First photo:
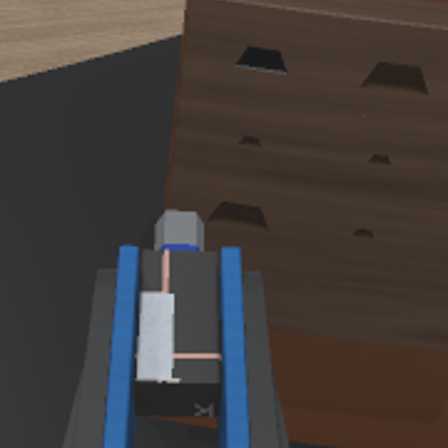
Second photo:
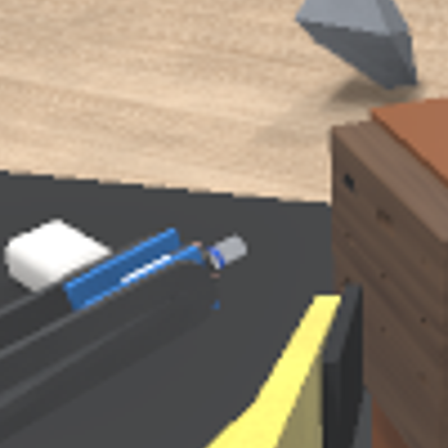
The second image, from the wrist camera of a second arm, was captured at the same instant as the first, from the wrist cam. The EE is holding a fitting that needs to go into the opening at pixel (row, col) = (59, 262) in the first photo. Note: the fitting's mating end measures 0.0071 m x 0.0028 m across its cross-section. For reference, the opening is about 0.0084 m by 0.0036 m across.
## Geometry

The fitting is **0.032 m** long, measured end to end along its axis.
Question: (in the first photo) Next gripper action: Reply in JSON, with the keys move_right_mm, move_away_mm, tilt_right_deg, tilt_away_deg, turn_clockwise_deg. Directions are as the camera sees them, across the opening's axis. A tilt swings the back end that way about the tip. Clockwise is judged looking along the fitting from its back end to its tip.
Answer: {"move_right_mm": 4.6, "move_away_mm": -16.1, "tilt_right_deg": -13, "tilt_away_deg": -10, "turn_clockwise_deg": 3}
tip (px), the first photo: [180, 217]
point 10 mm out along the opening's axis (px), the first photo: [255, 84]
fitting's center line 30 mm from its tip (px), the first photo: [177, 385]
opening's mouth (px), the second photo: [349, 181]
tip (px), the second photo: [240, 242]
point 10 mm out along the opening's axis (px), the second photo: [312, 188]
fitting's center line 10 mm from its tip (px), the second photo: [207, 260]
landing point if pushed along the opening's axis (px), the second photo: [340, 222]
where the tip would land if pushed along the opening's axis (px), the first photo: [211, 131]
